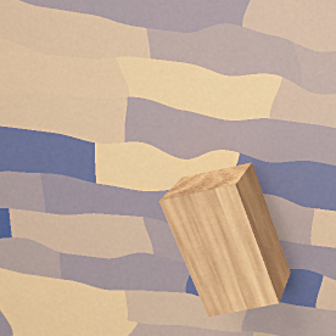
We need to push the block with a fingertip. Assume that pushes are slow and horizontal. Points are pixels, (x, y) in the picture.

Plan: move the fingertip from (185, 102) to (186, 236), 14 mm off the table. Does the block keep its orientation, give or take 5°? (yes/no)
no
